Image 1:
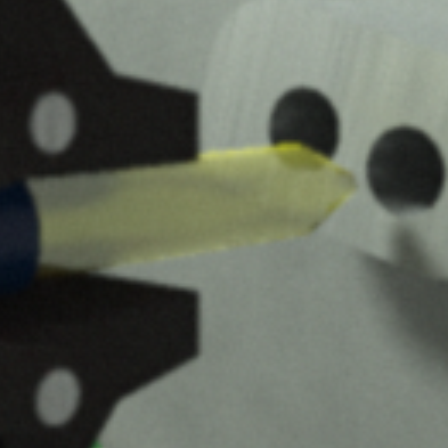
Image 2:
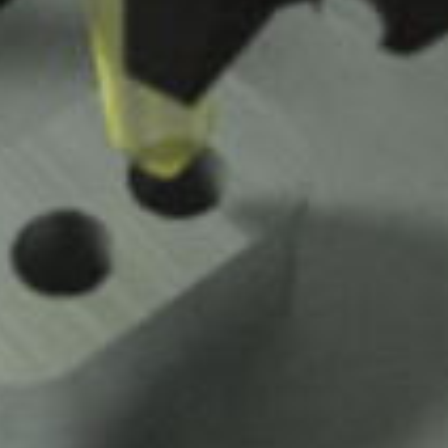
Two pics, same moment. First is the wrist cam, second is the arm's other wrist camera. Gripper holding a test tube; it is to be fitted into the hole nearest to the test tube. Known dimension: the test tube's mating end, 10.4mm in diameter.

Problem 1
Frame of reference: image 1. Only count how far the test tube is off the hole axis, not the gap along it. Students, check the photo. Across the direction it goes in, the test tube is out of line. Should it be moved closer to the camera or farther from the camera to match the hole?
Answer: Closer

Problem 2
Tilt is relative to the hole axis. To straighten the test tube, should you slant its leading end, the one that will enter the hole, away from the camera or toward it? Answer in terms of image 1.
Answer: away
